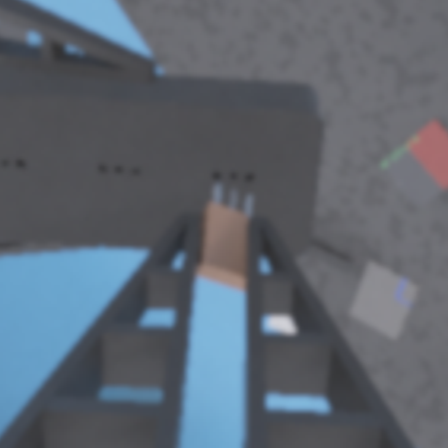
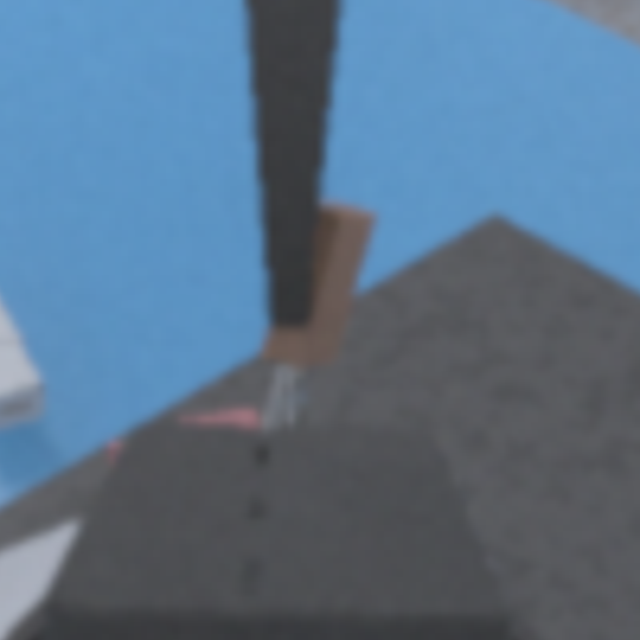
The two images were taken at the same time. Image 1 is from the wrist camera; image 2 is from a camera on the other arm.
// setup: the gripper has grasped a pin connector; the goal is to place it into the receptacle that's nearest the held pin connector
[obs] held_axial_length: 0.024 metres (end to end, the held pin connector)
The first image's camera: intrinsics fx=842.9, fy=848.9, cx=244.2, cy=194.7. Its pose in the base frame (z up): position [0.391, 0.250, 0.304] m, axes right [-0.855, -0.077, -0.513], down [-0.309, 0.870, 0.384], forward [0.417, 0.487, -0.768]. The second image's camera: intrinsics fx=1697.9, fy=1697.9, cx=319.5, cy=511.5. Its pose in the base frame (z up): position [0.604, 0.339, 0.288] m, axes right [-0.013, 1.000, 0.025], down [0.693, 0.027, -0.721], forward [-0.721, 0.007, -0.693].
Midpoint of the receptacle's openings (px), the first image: (233, 176)
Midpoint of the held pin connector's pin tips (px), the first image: (233, 191)
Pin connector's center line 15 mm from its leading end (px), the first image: (228, 243)
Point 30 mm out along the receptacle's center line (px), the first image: (230, 254)
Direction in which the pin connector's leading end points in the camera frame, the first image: [0.05, -0.68, 0.73]
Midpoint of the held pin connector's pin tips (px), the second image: (279, 426)
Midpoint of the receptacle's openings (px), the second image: (261, 454)
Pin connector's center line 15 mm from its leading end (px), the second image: (317, 291)
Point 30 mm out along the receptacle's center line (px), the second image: (266, 169)
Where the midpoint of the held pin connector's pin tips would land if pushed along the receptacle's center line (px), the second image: (278, 454)
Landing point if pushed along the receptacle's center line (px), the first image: (233, 184)
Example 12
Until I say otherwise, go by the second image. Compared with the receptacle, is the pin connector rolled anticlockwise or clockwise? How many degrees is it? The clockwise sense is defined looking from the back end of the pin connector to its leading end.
21° clockwise
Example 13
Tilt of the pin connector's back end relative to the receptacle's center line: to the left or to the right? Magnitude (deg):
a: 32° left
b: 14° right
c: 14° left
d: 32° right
b
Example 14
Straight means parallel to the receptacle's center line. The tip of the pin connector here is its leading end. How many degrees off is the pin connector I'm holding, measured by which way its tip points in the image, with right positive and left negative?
-14°
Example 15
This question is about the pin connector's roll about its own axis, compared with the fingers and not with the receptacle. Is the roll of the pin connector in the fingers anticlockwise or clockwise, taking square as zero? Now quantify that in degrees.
21° clockwise
